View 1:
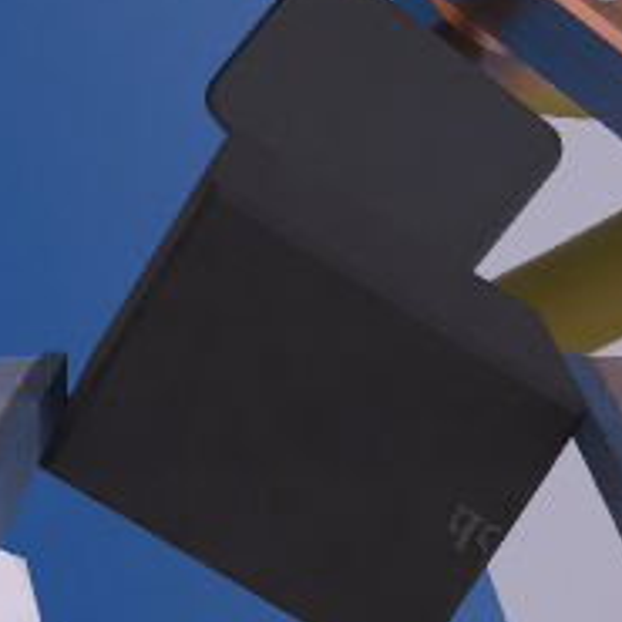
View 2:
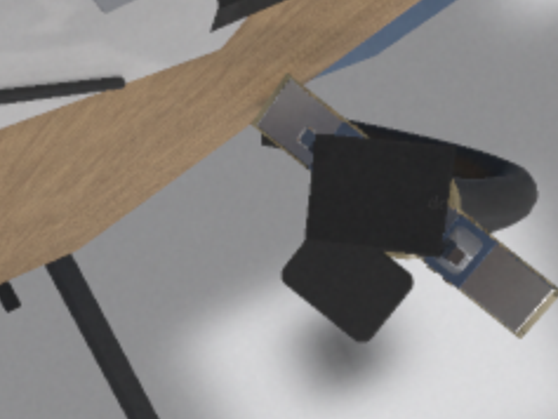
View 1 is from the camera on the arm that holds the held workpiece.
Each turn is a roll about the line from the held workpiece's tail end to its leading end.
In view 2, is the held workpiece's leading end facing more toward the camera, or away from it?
Toward
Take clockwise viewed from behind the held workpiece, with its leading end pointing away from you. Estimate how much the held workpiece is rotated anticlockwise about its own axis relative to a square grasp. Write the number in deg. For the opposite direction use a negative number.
-32
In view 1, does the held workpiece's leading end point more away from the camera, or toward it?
Away
